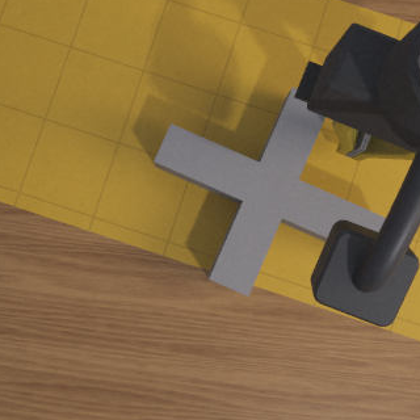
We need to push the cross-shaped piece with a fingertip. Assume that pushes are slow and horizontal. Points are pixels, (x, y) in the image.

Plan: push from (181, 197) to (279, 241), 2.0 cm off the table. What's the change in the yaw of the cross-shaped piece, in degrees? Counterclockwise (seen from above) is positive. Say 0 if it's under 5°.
27
